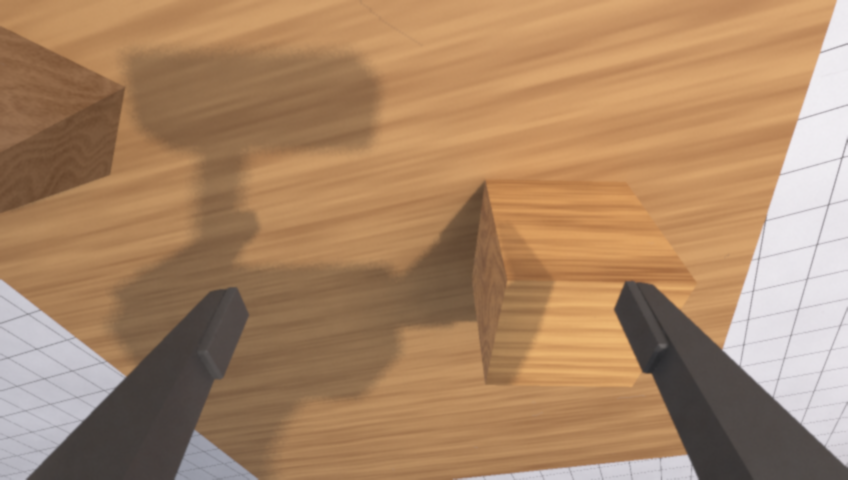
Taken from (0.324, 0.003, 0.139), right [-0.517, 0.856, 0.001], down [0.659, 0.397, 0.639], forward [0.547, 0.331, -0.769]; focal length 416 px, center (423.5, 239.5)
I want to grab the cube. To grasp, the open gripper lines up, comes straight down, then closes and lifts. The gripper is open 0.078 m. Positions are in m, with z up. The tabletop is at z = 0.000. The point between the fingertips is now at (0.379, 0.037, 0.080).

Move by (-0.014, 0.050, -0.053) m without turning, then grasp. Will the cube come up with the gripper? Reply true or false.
false

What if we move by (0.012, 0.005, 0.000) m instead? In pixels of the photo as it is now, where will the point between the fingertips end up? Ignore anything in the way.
(421, 336)

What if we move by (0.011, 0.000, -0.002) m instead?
(403, 320)
